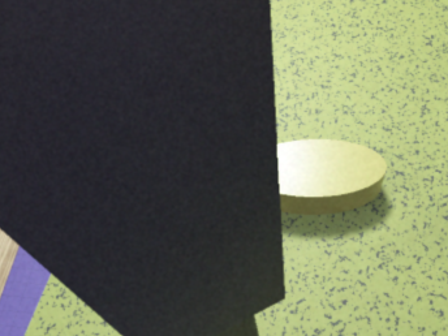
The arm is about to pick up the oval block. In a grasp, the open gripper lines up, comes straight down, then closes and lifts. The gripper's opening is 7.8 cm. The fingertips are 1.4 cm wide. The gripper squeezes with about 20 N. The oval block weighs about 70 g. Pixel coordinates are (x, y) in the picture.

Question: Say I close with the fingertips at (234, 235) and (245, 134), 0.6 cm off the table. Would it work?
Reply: No
